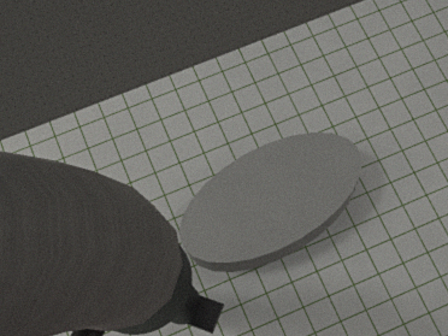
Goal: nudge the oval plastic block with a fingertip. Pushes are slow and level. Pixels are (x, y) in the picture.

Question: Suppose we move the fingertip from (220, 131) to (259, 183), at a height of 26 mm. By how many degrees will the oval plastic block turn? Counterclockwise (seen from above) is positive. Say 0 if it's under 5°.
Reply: 0
